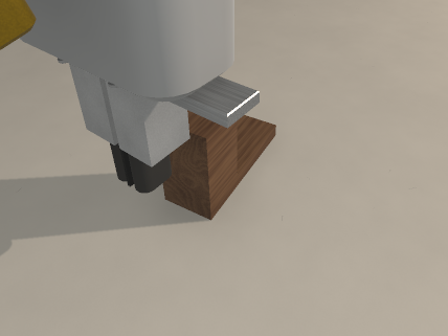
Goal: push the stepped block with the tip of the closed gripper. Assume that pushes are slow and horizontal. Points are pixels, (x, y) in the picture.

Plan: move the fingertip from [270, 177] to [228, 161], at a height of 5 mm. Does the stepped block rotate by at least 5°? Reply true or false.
true
